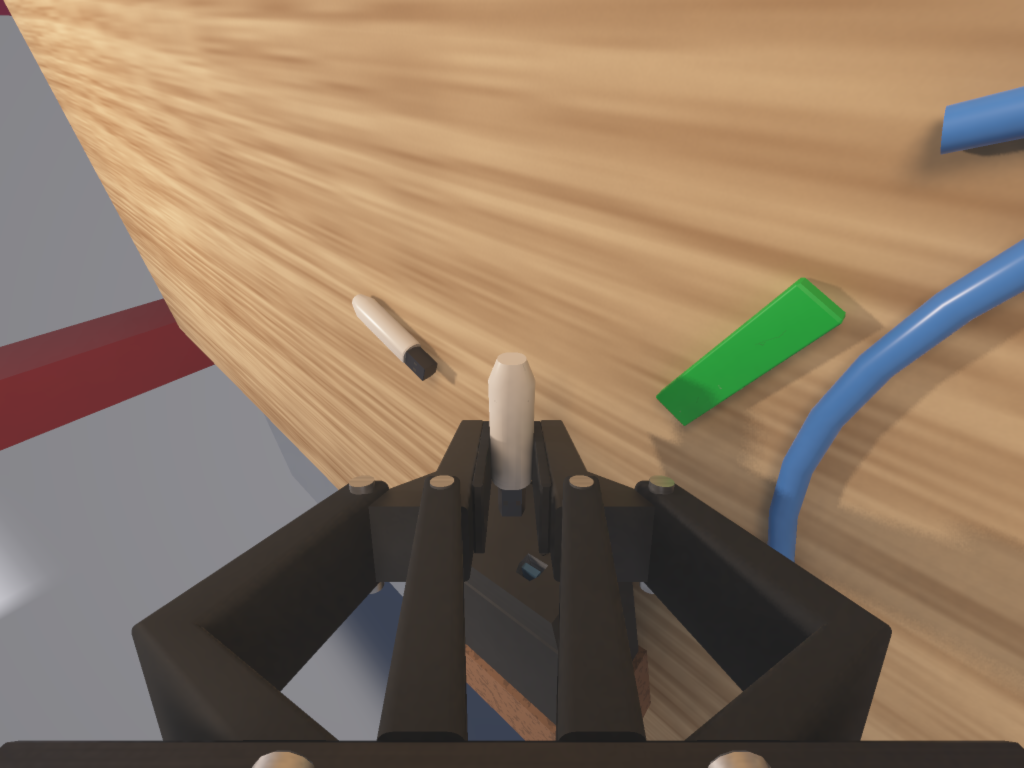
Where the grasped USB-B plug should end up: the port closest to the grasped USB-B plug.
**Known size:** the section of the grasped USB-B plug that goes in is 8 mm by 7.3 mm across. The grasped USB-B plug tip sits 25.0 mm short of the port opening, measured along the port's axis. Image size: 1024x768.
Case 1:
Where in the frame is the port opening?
(530, 567)

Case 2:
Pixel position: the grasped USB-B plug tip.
(511, 507)

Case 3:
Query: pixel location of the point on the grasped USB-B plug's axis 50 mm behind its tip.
(511, 360)

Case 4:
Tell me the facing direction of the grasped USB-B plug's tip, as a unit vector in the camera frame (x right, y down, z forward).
[0.00, 0.85, 0.53]

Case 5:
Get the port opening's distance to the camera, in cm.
14.9 cm

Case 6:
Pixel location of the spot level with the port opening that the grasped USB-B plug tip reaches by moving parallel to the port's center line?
(526, 563)

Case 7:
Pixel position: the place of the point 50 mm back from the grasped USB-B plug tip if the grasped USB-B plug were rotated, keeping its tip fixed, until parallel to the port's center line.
(473, 356)

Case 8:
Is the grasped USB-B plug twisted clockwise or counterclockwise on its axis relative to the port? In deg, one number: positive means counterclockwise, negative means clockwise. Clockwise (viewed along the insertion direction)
42

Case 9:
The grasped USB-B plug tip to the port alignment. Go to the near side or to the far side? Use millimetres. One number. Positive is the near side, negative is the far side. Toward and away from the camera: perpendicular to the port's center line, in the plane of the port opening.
1.9

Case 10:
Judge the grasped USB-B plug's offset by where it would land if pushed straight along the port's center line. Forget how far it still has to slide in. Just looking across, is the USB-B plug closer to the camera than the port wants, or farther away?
farther away

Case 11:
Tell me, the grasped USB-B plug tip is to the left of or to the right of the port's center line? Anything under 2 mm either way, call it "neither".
neither

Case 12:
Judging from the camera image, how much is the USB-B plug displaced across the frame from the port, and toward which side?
1.0 mm toward the left

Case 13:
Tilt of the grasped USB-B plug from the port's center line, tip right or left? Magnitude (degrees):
Left, 10 degrees

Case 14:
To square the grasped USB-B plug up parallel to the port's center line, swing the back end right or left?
Left

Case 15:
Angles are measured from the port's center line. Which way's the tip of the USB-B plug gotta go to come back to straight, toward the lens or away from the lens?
Toward

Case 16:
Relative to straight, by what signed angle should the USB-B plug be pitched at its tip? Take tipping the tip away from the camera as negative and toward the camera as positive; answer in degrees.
+6°
